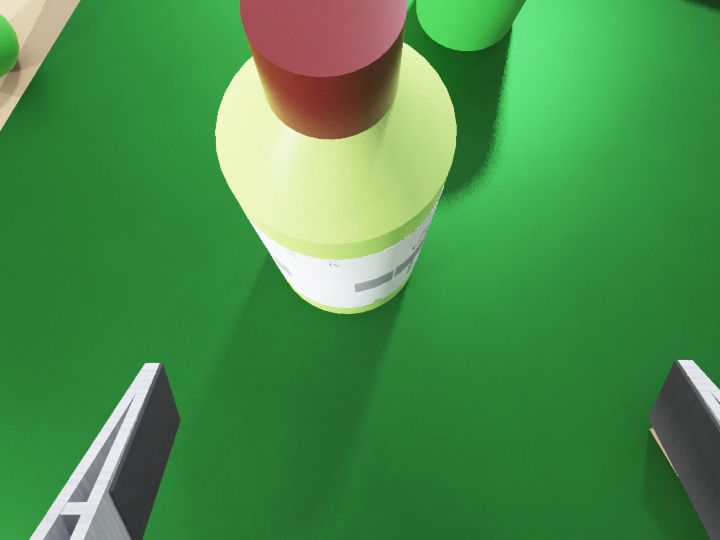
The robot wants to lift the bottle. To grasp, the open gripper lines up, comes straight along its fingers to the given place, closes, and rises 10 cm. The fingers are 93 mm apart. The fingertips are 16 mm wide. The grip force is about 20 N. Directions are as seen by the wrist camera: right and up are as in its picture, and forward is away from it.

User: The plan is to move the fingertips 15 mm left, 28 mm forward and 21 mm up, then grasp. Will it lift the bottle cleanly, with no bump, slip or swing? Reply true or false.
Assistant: false

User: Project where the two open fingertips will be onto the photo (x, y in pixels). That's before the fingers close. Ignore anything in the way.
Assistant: [147, 281] and [533, 279]

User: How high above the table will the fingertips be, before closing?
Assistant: 93 mm

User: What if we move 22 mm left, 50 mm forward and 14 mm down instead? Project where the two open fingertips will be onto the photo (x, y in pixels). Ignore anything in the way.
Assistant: [155, 403] and [485, 401]

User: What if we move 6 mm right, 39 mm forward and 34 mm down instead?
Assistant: [248, 490] and [602, 489]

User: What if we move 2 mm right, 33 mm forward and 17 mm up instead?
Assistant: [225, 296] and [597, 294]
